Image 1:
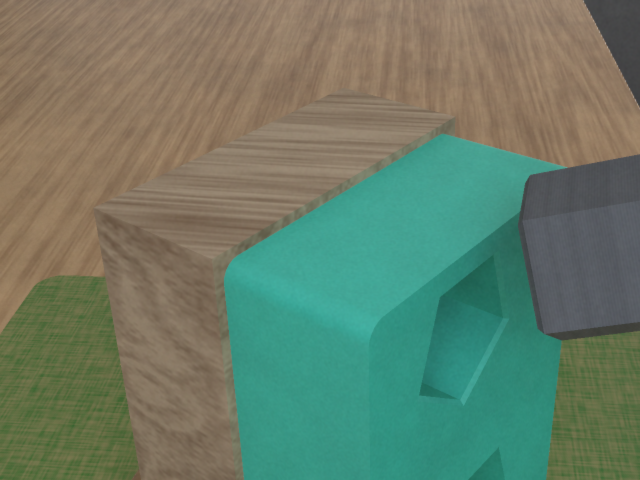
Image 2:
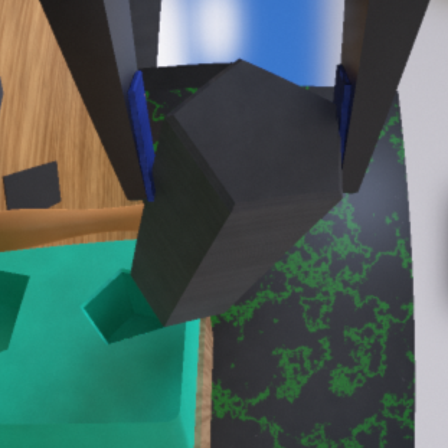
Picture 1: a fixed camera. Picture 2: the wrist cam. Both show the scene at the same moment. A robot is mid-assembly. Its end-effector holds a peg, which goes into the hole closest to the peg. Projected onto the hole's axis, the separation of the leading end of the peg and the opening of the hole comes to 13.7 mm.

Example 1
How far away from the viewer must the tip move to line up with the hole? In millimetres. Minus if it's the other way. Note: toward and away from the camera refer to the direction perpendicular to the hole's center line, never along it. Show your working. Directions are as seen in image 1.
Image 1: tip at [536, 264], hole at [467, 335]
Image 2: tip at [183, 279], hole at [129, 303]
Let g be the gap along the axis, d the offset away from image 1's camera, and s the offset downward in image 1
s ≈ -18.9 mm
In image 1 it looks 7.4 mm out along the axis: 0.91 g + 0.41 d + 0.02 s = 7.4
In image 2 it looks 19.8 mm across the axis (right is positive): -0.84 d - 0.55 s = 19.8
Solving: g = 13.6 mm, d = -11.2 mm
Final answer: 11.2
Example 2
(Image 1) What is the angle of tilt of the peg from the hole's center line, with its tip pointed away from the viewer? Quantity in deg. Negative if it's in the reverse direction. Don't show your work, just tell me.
-11
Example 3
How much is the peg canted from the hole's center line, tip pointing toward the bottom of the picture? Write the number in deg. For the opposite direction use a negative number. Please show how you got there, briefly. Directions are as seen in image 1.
Tip at [536, 264]
10 mm back along its center line: [587, 256]
If it were straight, that would be at [583, 280]
The difference has a component of 24.6 px toward the top of the picture
At about 5.14 px/mm, that's 24.6 / 5.14 = 4.8 mm
Its rear end leans asin(4.8 / 10) = 29° that way, so its tip points toward the bottom of the picture
Final answer: 29
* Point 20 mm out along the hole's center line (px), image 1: [550, 369]
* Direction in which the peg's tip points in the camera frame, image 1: [-0.92, 0.16, 0.36]
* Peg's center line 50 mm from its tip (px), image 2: [214, 222]
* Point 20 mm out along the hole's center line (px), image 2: [118, 266]
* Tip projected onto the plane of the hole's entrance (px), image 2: [187, 305]
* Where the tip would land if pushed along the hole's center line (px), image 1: [477, 243]
